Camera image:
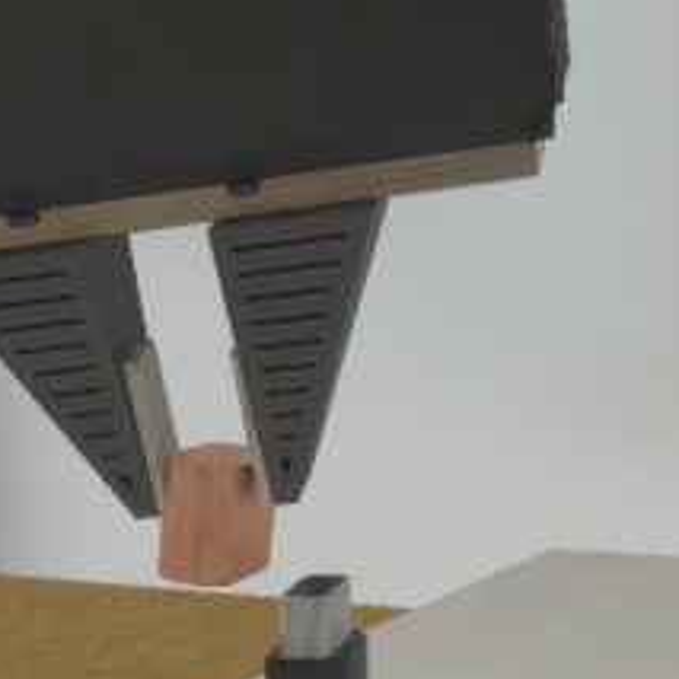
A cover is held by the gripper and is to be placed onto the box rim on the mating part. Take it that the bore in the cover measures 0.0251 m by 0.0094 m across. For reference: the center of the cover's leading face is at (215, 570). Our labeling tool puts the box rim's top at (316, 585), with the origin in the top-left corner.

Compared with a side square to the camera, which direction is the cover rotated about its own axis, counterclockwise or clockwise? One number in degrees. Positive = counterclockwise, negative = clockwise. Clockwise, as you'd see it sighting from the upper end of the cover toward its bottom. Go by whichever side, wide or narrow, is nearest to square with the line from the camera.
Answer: -20

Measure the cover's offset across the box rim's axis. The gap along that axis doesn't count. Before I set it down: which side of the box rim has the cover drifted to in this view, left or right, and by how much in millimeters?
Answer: Left, 17.5 millimeters

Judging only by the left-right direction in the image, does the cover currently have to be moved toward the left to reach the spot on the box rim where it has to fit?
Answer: No

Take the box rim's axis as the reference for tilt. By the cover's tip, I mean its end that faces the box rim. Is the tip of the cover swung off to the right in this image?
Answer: No.

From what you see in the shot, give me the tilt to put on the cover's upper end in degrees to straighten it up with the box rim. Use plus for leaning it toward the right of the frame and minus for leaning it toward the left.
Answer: -7°

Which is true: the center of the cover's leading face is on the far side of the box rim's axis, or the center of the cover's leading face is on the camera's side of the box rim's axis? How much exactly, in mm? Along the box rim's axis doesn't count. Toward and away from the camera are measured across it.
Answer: Hard to tell from this view: probably between 11.0 mm to the camera's side and 2.0 mm to the far side. A closer look or another angle would help.

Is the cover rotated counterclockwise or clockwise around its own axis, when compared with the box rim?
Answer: clockwise

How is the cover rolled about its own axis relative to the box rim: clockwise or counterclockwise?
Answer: clockwise

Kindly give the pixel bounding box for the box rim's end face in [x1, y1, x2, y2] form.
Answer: [280, 573, 350, 598]

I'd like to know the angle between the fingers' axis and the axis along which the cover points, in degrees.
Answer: 20

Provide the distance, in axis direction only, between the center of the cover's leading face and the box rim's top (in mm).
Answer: 3.5

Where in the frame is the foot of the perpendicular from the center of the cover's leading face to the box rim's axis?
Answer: (316, 565)

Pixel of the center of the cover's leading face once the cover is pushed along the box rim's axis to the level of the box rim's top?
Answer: (215, 590)
